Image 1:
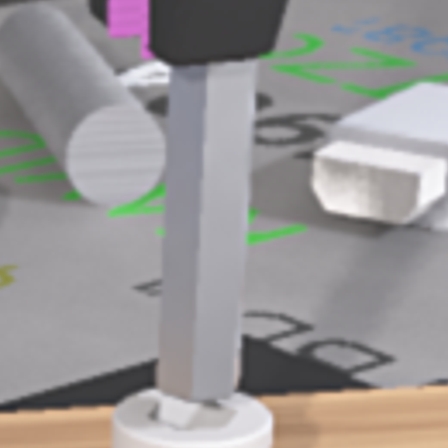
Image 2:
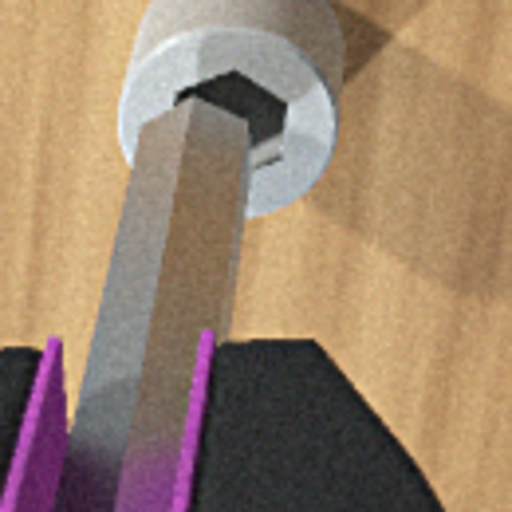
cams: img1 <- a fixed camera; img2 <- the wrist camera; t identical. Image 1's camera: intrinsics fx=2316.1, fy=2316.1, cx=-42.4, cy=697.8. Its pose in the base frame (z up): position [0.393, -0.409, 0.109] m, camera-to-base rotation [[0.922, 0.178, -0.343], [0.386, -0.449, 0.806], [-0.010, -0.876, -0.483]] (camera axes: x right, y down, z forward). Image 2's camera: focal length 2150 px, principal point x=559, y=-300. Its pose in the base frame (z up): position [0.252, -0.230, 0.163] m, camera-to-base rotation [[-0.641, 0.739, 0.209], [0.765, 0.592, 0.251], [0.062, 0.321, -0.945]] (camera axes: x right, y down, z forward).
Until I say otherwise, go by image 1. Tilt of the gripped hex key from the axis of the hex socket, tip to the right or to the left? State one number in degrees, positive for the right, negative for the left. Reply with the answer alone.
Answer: 0
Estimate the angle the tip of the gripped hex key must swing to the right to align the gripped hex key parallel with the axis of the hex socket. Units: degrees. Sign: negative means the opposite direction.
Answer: 0
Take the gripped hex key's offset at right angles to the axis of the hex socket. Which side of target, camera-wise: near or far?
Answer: Near.
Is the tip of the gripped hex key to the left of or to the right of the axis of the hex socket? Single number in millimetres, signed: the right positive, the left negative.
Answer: 0.4
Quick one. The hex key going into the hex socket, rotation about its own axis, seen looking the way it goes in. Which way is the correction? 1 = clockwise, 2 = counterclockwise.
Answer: 1
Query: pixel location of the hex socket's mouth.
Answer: x=192, y=414
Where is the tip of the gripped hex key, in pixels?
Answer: x=197, y=390
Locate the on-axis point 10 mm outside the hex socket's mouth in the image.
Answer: x=196, y=323
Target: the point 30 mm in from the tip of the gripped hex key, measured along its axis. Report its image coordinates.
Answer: x=211, y=102
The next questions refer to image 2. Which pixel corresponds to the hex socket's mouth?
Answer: x=228, y=126
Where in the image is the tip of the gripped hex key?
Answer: x=197, y=146
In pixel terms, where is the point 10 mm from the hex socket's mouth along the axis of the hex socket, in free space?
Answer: x=216, y=196
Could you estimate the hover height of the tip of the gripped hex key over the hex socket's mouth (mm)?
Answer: 3.5 mm
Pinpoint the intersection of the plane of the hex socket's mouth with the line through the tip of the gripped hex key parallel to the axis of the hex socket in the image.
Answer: x=201, y=122
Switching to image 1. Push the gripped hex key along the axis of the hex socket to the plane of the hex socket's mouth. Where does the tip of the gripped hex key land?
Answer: x=196, y=421
